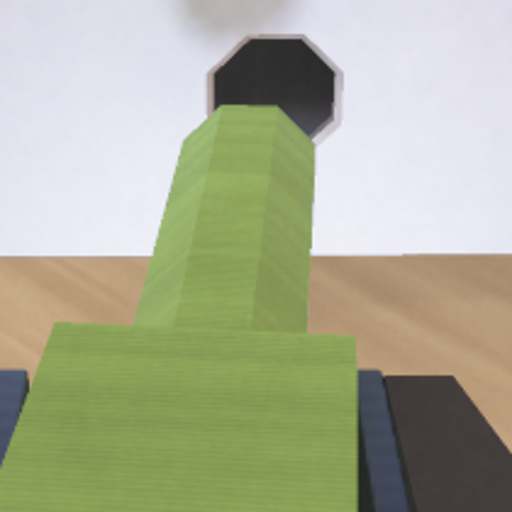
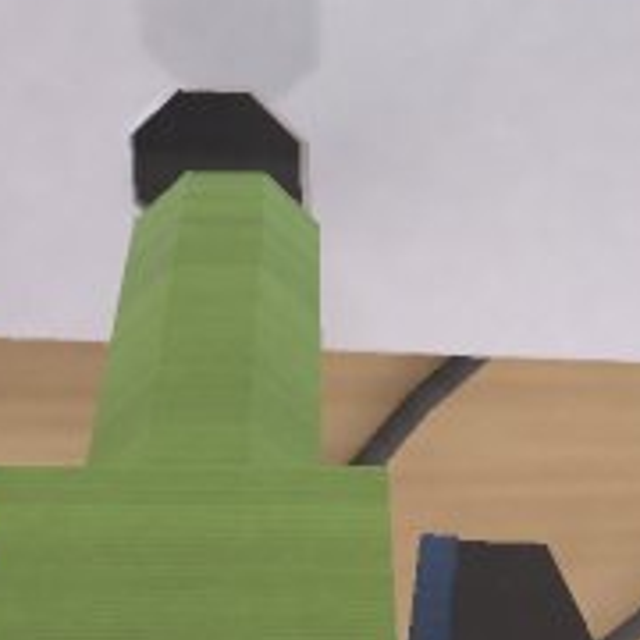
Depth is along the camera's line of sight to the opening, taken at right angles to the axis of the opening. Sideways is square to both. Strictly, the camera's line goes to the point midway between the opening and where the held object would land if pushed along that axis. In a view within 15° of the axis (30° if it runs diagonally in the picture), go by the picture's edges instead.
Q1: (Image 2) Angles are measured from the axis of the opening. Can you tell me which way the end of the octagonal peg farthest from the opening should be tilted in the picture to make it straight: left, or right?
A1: Left
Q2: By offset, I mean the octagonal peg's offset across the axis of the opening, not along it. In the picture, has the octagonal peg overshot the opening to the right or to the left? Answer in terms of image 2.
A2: It has overshot to the right.
